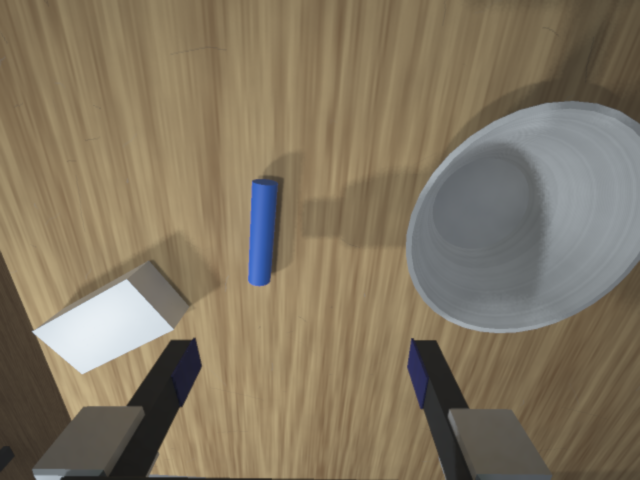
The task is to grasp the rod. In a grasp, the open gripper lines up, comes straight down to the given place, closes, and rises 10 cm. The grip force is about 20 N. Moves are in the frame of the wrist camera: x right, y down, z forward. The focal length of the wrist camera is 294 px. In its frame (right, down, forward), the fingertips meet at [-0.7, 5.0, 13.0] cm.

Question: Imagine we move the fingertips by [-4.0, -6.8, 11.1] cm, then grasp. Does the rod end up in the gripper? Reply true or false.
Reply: true

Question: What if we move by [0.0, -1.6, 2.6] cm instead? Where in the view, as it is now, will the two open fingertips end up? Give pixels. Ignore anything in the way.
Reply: [219, 302] and [393, 302]
